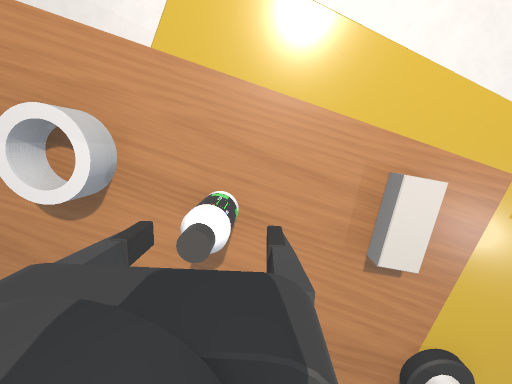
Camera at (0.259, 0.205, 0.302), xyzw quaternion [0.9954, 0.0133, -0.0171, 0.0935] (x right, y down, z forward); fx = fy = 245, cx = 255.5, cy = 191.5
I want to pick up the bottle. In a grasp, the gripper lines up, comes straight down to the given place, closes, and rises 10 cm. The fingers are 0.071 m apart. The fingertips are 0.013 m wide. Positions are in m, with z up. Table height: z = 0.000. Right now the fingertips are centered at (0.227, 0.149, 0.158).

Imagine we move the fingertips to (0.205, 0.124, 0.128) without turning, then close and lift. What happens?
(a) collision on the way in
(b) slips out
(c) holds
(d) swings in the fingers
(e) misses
e
